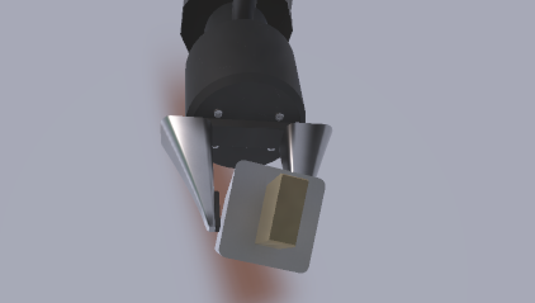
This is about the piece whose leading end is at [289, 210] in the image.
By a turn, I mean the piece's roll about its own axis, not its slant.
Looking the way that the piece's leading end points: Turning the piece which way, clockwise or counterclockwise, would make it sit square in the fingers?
Clockwise
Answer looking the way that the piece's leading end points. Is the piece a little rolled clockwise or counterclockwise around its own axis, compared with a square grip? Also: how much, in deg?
11° counterclockwise
